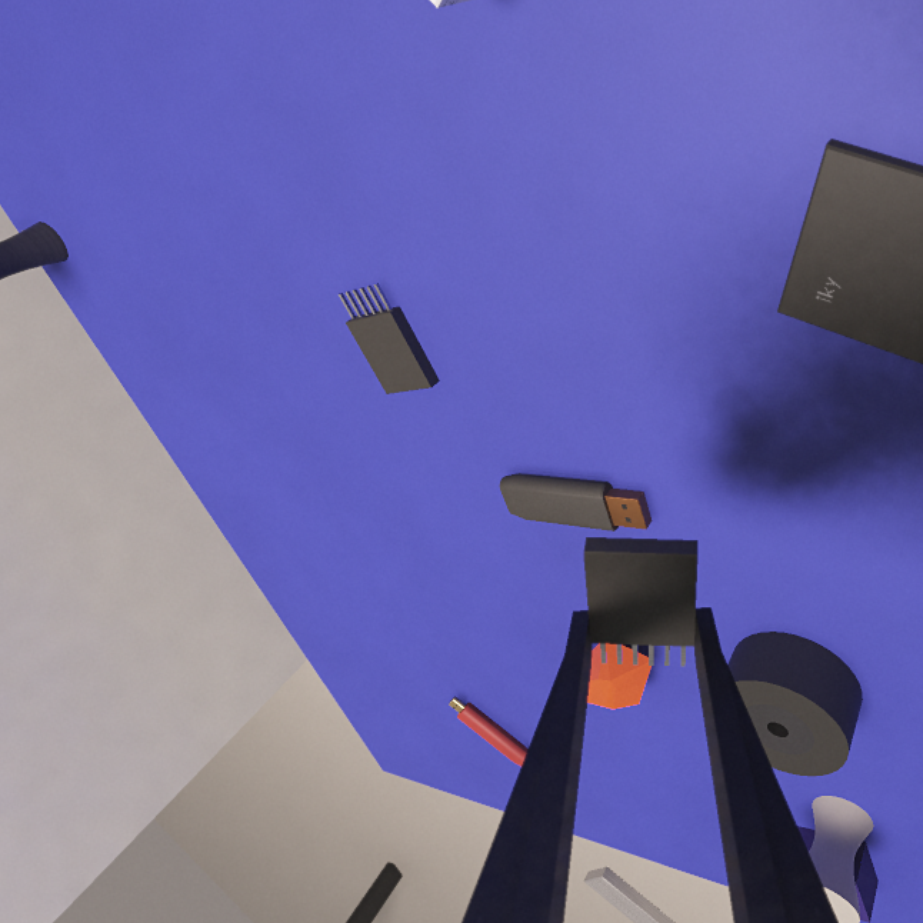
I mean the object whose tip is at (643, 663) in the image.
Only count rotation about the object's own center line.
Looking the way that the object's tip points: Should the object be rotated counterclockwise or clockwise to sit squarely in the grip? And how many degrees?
Counterclockwise, 4°

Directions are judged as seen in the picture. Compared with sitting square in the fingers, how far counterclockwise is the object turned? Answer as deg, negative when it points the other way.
-4

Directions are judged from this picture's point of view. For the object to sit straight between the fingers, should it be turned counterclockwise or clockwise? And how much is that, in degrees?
Counterclockwise, 4°
